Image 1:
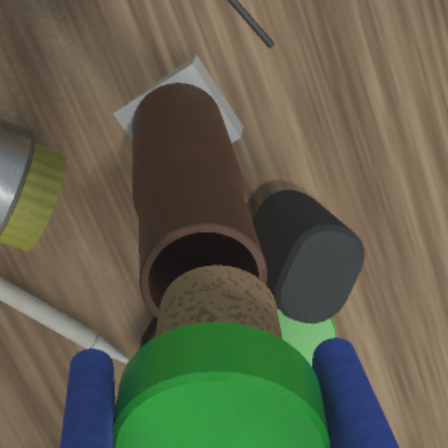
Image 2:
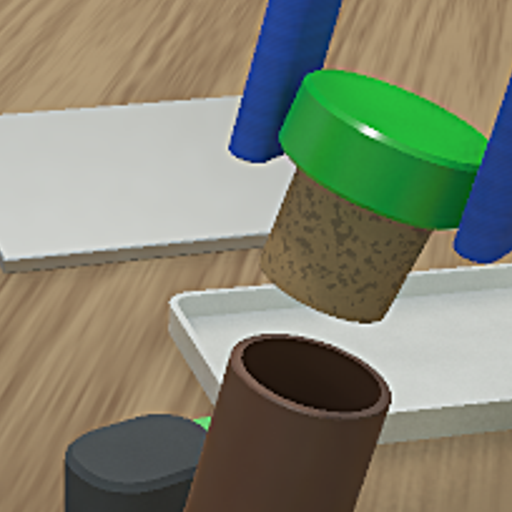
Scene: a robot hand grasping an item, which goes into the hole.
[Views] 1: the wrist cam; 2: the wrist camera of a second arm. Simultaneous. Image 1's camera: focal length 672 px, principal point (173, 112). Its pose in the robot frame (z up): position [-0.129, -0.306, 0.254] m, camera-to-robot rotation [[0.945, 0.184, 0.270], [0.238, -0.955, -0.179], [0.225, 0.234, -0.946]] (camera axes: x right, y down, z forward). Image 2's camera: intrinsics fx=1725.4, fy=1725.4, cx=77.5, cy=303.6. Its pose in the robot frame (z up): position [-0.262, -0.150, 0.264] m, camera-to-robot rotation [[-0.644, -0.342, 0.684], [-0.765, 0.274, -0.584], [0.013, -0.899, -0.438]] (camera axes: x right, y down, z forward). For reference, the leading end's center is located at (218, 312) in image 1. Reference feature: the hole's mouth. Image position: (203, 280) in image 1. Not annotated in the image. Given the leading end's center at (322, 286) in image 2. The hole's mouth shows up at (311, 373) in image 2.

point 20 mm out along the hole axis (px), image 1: (212, 333)
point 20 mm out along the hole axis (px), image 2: (340, 282)
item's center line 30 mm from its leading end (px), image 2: (391, 142)
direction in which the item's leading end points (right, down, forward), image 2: [-0.35, 0.84, 0.41]
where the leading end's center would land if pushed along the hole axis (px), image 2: (293, 380)
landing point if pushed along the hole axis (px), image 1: (208, 260)
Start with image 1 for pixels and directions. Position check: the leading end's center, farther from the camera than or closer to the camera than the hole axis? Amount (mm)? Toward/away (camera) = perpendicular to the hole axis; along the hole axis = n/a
closer, 5.5 mm
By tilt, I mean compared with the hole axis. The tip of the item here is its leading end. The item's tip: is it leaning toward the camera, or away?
toward
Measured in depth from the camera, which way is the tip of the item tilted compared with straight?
Toward the camera
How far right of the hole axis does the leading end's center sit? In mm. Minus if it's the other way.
2.0
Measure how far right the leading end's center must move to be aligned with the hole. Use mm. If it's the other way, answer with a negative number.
-2.0
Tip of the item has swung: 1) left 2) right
2
